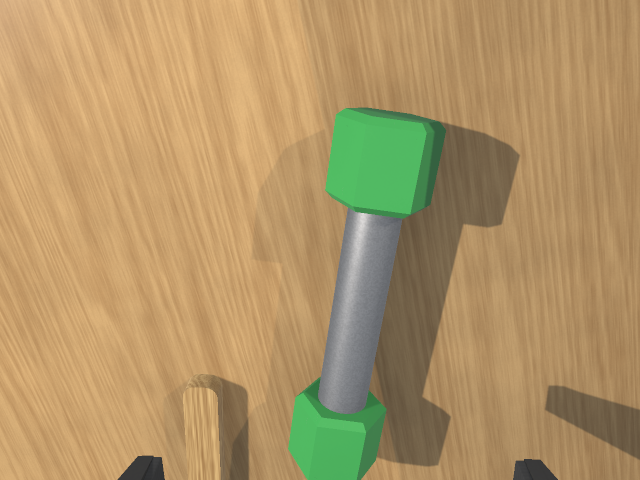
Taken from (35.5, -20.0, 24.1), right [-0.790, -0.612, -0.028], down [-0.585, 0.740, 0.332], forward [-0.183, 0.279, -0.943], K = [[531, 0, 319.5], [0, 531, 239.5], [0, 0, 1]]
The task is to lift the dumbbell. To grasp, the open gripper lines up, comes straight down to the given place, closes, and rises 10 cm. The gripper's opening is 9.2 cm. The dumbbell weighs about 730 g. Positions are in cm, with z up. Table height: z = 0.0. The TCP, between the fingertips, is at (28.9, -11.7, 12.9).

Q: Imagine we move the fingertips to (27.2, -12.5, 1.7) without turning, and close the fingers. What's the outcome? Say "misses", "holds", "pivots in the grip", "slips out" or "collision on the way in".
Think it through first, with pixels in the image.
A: Open fingertips: (276, 302) and (474, 302)
Their height above the table: 1.7 cm
Way in: clear.
The fingers overlap it by 1.5 cm from their tips.
Width at the pads: 2.5 cm
Once gripped, the pads press on it about 5° from head-on.
Weight: about 730 g
Center of mass: (358, 307), 0.1 cm horizontally from the middle of where it's gripped
The pads can hold that.
Answer: holds
